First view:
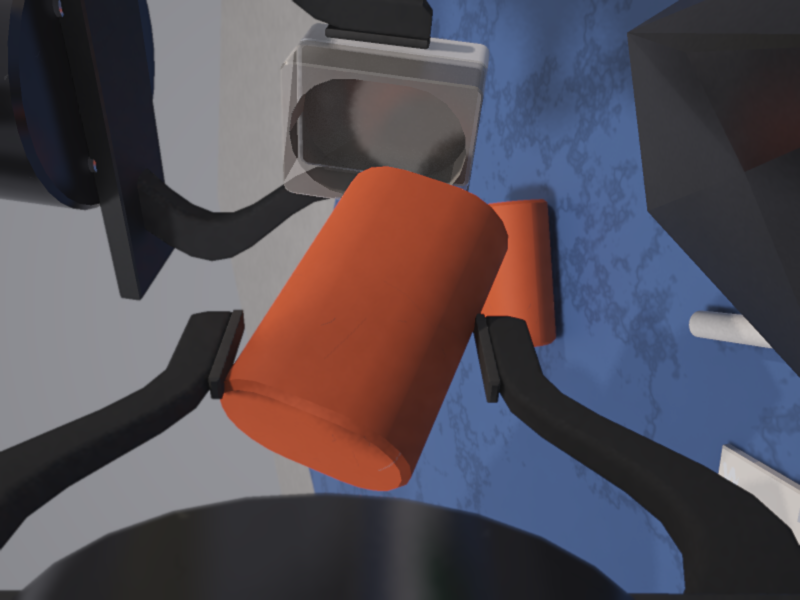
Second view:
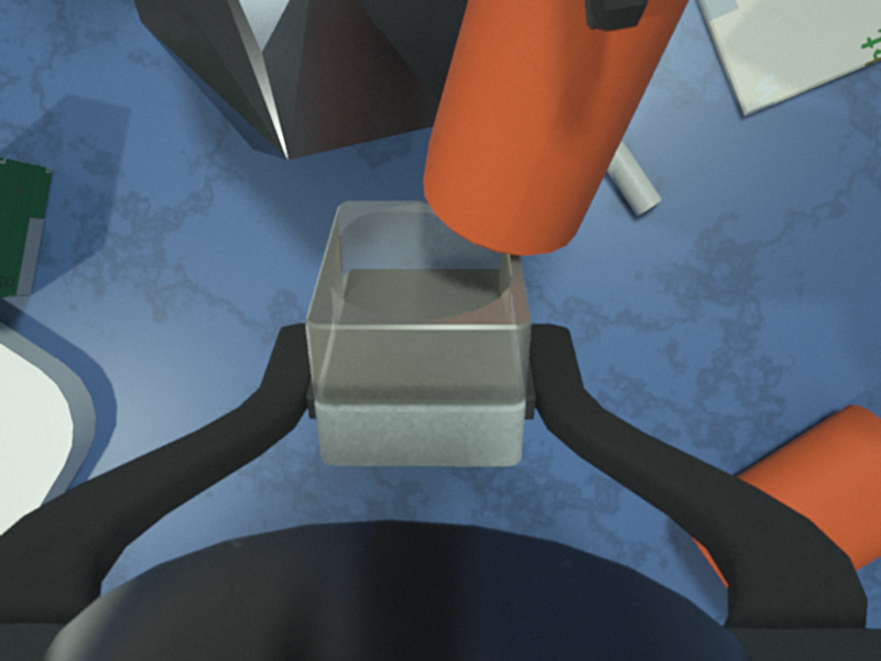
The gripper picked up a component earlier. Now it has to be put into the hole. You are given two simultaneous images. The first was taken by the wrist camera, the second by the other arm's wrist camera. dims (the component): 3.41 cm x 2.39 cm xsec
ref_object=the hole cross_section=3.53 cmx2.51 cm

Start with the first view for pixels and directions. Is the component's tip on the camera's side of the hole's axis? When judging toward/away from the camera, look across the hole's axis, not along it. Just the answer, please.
No
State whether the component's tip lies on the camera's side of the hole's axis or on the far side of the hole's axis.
Far side
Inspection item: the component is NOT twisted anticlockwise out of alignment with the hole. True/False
True
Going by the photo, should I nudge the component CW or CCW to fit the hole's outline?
Nudge it 2° CCW.
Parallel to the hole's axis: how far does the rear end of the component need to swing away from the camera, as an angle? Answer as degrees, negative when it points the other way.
-17
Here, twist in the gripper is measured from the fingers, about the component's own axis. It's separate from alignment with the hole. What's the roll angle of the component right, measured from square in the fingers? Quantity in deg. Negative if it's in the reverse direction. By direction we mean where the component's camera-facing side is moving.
1
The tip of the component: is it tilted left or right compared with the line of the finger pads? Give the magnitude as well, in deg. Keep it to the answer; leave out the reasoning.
Right, 23°
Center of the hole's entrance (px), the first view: [376, 144]
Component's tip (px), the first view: [428, 217]
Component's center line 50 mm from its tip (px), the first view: [317, 426]
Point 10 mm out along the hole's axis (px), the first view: [367, 168]
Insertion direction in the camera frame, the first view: [0.15, -0.62, 0.77]
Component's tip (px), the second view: [500, 186]
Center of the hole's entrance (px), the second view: [422, 254]
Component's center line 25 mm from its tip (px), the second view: [557, 32]
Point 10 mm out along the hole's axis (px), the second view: [420, 188]
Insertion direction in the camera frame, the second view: [0.00, 0.84, 0.54]
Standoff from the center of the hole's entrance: 5.4 mm
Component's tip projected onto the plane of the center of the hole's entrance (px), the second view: [499, 218]
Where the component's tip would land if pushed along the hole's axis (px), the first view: [431, 204]
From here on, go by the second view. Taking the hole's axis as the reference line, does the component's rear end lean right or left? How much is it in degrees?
Right, 15°
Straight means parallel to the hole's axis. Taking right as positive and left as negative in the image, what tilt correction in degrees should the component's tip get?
15°
